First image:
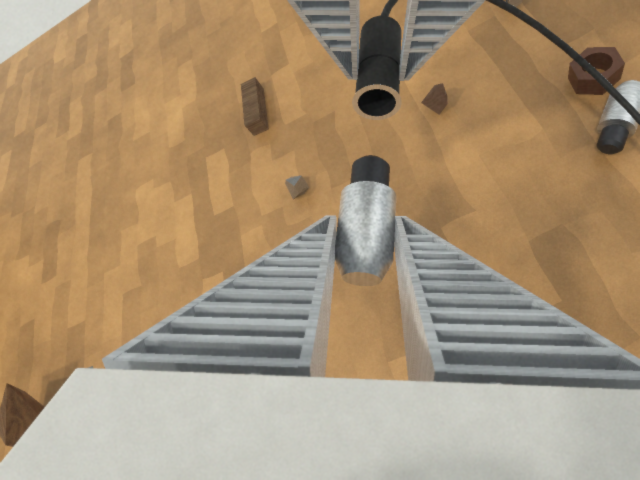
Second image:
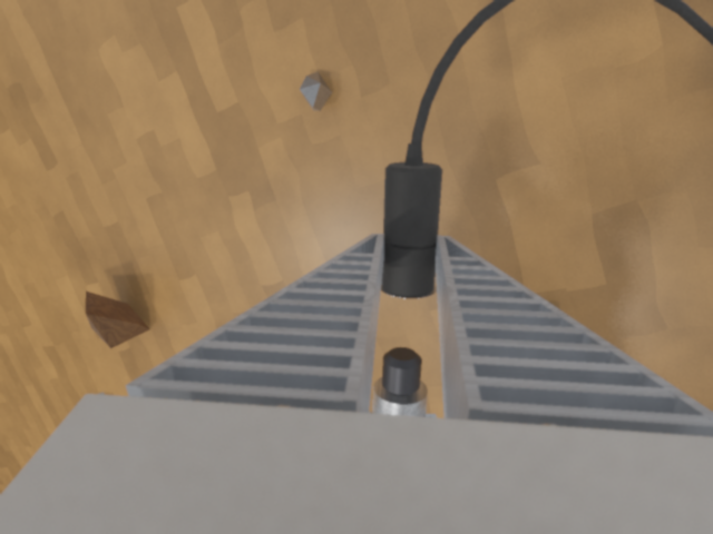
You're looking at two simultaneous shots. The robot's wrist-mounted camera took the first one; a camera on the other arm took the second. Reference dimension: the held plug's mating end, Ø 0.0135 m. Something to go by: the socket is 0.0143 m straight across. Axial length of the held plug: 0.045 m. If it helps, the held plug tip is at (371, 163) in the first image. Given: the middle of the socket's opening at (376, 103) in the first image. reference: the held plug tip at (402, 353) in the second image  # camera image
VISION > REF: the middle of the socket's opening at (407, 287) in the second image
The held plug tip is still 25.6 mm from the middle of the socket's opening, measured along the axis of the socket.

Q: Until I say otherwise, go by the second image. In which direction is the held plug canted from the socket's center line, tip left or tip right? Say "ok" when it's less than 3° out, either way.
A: ok
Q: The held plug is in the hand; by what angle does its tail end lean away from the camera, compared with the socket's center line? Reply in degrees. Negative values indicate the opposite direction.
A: 0
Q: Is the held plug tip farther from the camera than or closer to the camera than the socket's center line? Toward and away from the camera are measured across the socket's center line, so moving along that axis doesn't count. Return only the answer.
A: farther
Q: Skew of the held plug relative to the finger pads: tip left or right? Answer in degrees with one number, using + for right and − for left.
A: 4
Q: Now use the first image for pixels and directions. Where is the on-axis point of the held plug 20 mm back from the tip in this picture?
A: (367, 211)
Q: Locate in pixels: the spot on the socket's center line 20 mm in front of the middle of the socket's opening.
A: (373, 146)
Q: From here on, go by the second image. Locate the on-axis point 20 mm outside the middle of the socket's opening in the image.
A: (405, 342)
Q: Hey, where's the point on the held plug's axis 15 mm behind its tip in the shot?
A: (400, 390)
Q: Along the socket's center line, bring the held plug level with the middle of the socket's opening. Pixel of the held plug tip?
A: (406, 284)
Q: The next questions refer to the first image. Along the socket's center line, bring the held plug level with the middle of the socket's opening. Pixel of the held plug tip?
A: (374, 107)
